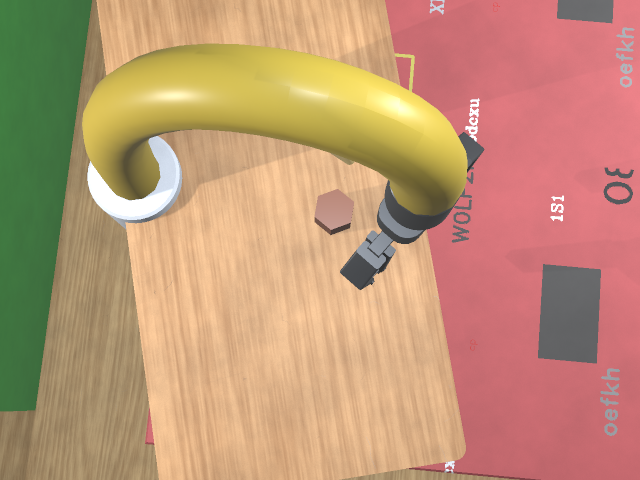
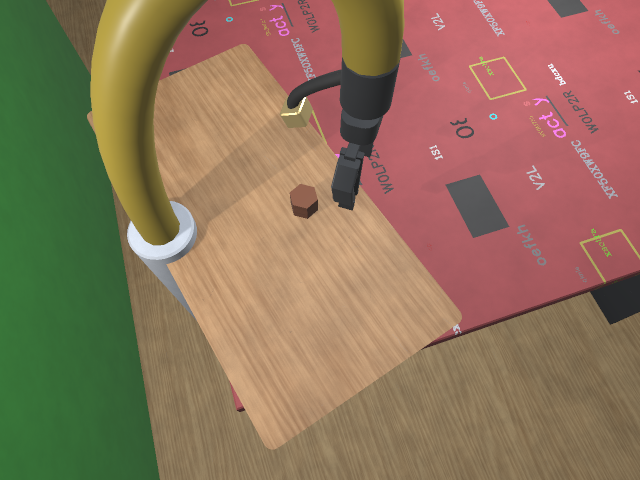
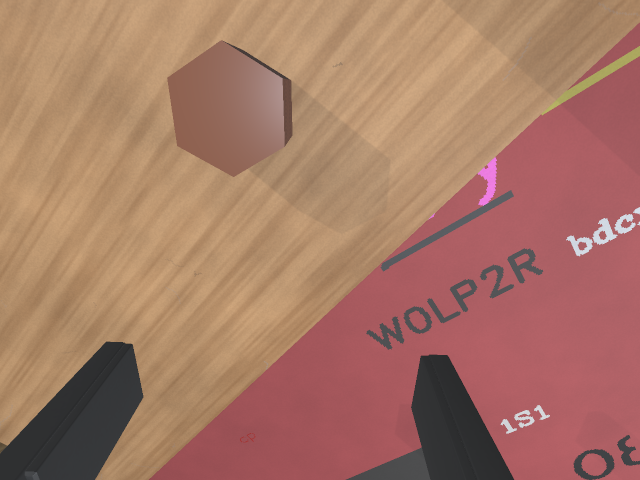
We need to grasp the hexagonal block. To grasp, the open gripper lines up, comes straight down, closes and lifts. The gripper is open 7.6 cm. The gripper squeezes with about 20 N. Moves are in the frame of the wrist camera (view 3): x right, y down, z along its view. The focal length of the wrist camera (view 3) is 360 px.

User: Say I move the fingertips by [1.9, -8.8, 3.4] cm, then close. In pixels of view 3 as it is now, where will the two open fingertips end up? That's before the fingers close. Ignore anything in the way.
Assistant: [237, 98] and [442, 106]

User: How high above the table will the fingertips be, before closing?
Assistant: 0.7 cm

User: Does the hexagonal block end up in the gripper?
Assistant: No.
